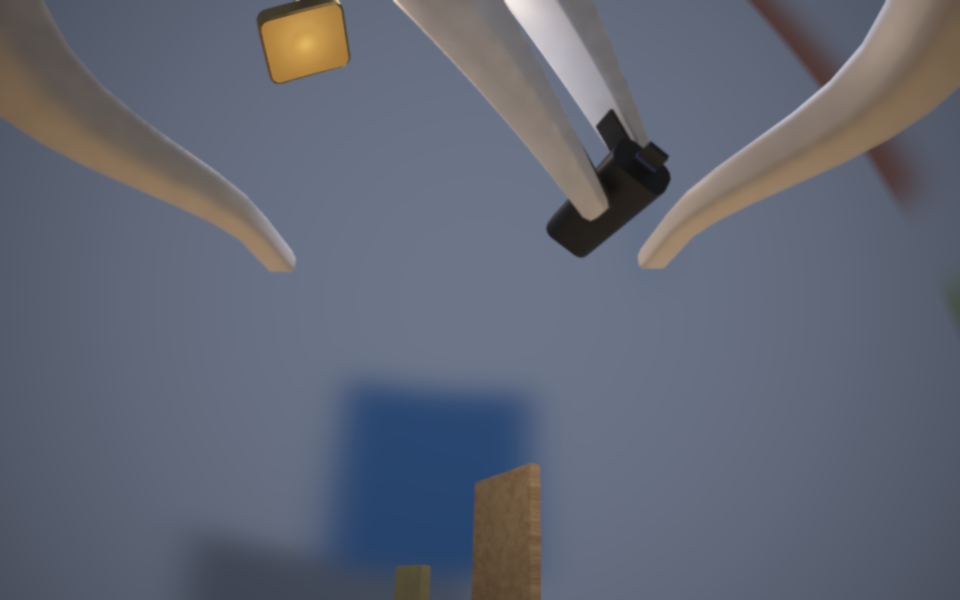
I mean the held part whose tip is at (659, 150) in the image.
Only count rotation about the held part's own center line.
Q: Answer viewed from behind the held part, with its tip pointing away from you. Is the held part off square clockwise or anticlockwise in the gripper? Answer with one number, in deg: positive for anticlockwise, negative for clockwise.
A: -30

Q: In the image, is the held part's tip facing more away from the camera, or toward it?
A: Toward
